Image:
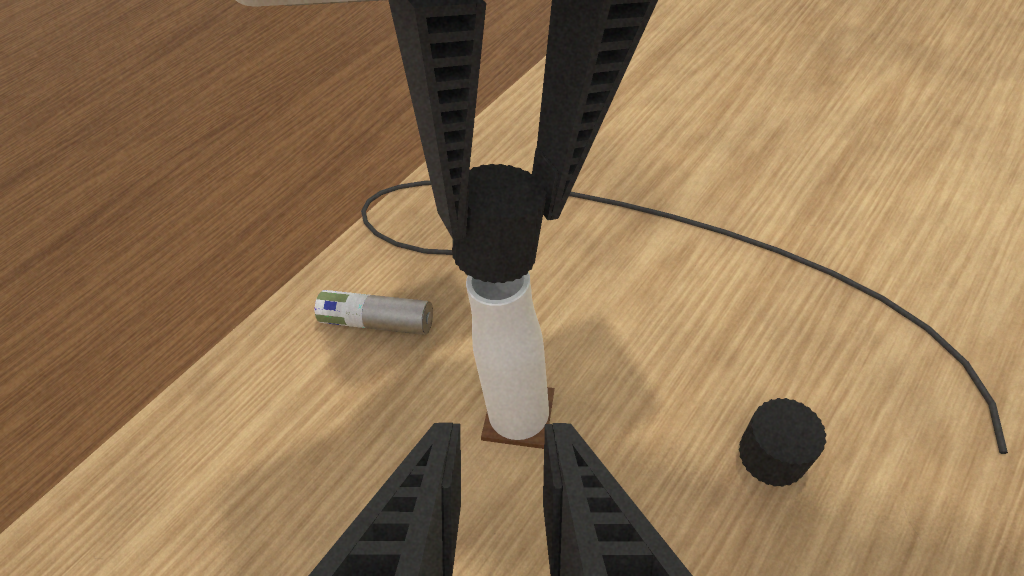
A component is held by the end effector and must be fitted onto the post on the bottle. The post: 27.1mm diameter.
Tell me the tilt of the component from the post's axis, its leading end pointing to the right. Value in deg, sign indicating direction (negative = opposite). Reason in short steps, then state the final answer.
Leading end at (494, 254)
30 mm back along its center line: (500, 193)
If it were straight, that would be at (485, 197)
The difference has a component of 16.0 px to the right
At about 2.73 px/mm, that's 16.0 / 2.73 = 5.9 mm
Its rear end leans asin(5.9 / 30) = 11° that way, so its leading end points to the left
Answer: -11

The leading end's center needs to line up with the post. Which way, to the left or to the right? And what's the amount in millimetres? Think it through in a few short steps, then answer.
Leading end at (494, 254), post at (497, 279)
Gap along the axis ≈ 15.3 mm
Pushed straight on, it lands at (497, 279)
Its miss has a component of 0.1 px to the right
Scale that way ≈ 2.38 px/mm
Offset = 0.1 / 2.38 = 0.0 mm
Answer: 0.0 mm

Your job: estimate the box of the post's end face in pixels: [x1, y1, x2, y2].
[467, 256, 528, 303]

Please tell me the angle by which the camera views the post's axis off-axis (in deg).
41

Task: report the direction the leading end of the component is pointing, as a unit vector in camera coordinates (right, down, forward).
[-0.10, 0.71, 0.70]

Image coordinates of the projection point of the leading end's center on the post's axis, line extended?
(493, 254)

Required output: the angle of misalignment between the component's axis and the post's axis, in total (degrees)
12
